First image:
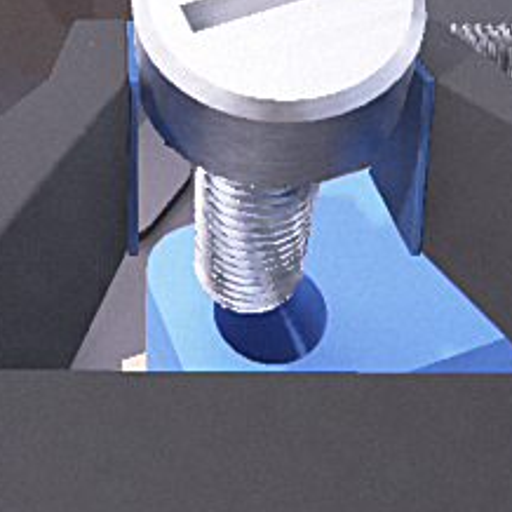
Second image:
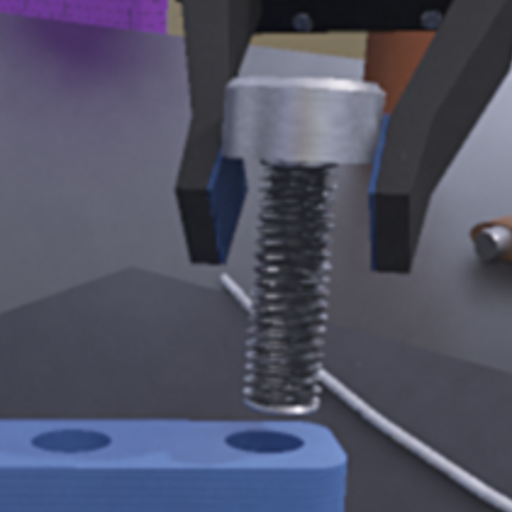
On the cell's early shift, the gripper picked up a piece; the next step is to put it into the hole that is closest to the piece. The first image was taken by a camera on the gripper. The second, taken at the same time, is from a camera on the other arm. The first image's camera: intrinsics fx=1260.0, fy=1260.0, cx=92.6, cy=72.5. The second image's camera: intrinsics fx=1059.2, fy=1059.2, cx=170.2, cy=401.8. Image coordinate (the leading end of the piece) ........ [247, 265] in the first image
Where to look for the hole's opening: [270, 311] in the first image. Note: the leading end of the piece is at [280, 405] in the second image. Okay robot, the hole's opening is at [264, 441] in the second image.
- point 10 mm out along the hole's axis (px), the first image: [276, 281]
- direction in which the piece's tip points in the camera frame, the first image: [0.05, 0.57, 0.82]
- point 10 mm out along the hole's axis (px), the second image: [266, 396]
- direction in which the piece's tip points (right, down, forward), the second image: [-0.05, 0.97, 0.25]
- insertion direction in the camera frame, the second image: [-0.02, 0.97, 0.26]
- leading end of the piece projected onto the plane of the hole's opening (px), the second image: [279, 447]
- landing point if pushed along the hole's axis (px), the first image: [243, 292]
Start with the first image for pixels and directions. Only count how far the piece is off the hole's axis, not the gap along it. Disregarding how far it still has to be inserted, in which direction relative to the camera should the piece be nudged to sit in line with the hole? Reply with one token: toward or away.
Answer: toward
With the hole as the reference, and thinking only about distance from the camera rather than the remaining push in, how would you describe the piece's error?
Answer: Further from the camera than the target
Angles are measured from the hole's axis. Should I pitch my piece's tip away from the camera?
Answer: No.
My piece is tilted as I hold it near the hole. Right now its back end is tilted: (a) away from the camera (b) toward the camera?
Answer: b
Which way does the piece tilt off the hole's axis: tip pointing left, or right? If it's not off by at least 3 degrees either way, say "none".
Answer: none
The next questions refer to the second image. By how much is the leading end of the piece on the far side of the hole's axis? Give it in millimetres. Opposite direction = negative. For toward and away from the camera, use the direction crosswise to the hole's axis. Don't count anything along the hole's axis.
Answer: -4
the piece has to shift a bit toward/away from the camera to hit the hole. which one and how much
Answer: away, 4 mm
